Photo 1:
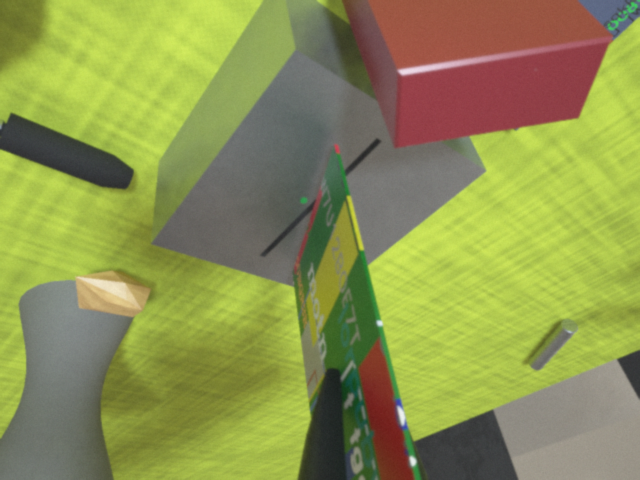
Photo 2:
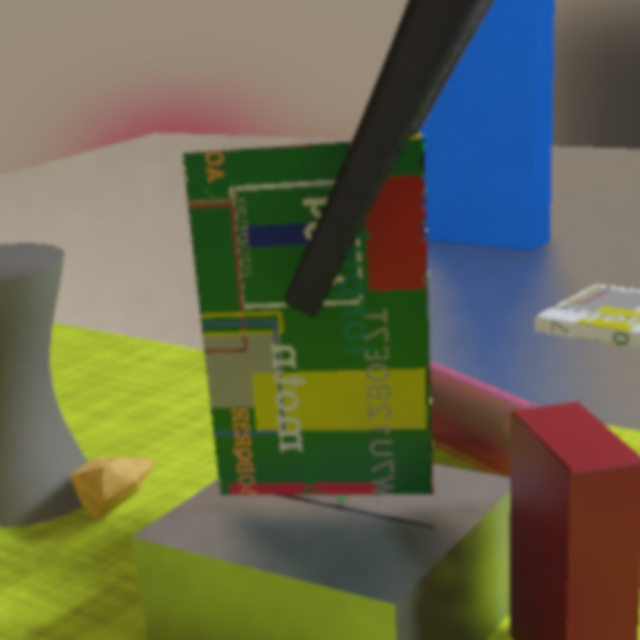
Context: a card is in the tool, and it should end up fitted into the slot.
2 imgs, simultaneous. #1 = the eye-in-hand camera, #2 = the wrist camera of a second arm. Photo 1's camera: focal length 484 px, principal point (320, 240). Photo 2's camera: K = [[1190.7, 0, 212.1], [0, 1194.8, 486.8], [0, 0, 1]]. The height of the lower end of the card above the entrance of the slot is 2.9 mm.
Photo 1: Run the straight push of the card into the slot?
No. Twist the card 24.4 degrees clockwise, as seen from its back end. Move the card 1.4 mm right and 2.0 mm toward the camera. Then push it straight in.
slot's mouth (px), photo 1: (314, 204)
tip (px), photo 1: (311, 217)
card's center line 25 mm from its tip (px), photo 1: (324, 290)
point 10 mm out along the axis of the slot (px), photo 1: (319, 231)
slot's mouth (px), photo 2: (334, 506)
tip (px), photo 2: (324, 494)
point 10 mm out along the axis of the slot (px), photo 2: (332, 470)
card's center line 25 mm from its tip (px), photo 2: (318, 402)
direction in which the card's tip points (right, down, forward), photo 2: [0.10, 0.90, 0.42]
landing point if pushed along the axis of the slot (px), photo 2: (325, 505)
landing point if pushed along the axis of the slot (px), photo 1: (310, 209)
